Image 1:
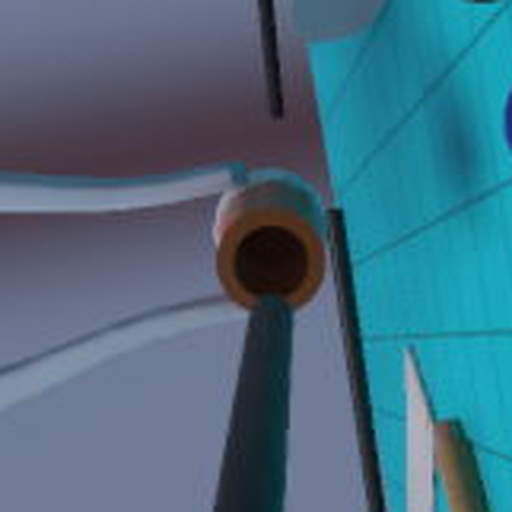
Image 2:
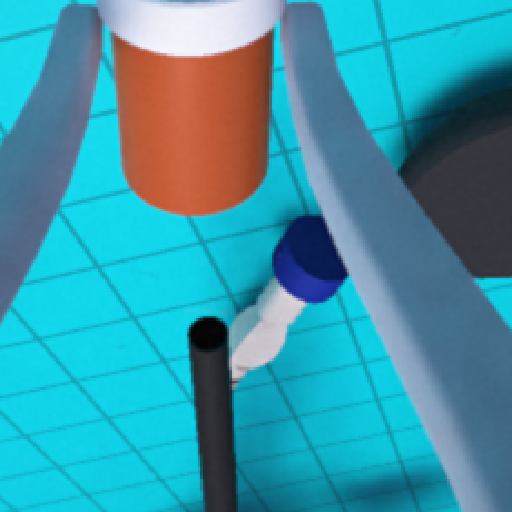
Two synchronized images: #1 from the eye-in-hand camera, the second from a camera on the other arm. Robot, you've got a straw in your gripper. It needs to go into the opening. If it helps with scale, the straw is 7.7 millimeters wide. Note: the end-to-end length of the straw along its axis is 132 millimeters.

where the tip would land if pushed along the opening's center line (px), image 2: (206, 154)
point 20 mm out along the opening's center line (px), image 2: (197, 241)
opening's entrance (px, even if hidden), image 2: (195, 157)
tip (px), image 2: (208, 333)
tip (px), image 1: (271, 316)

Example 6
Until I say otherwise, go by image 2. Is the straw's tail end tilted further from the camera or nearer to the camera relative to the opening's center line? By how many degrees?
nearer, 1 degree
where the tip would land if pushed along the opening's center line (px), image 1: (271, 254)

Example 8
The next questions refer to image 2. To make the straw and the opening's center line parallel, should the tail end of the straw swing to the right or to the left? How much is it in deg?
left, 2 degrees

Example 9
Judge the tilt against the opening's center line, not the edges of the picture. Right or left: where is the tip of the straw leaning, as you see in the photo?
left
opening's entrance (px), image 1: (271, 263)

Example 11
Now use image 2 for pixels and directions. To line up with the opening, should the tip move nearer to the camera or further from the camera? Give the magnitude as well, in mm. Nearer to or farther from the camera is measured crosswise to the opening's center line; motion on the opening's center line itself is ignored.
nearer, 0.5 mm

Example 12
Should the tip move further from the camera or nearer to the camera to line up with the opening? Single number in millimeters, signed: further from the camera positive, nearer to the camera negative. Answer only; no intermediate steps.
-0.5
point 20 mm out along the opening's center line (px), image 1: (271, 287)
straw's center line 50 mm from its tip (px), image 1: (261, 403)
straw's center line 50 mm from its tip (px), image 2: (218, 476)

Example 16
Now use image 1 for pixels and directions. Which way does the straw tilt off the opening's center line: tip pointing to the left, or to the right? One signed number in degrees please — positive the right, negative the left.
2

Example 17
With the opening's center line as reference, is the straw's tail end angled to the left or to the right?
left
